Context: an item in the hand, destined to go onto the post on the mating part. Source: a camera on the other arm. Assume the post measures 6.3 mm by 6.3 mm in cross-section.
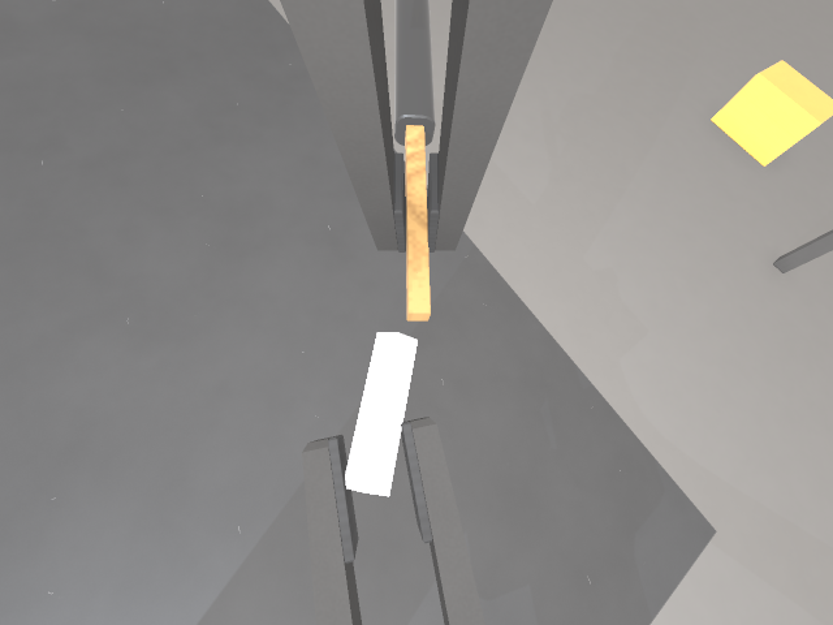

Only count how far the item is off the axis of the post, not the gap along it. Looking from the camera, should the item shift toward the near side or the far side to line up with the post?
Near side
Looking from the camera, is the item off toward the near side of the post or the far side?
Far side
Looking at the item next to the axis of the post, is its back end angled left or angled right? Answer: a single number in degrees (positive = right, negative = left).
-11
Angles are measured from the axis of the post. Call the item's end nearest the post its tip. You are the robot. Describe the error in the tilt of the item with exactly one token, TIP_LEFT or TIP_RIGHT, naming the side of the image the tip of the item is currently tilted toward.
TIP_RIGHT
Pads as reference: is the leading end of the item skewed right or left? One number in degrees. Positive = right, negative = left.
22
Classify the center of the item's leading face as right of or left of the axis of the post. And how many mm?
6.3 mm left
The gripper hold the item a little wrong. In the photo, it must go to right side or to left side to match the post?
Right side
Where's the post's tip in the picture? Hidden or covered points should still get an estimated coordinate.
x=418, y=317
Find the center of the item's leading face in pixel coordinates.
x=397, y=339
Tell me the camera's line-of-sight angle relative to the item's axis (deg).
73
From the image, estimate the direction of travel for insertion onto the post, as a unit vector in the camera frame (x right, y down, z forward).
[-0.02, -0.93, 0.37]
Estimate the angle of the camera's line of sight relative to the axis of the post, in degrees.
69
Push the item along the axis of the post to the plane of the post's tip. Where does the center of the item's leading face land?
x=397, y=327
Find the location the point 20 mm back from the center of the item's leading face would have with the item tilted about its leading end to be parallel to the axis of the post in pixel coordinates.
x=397, y=405
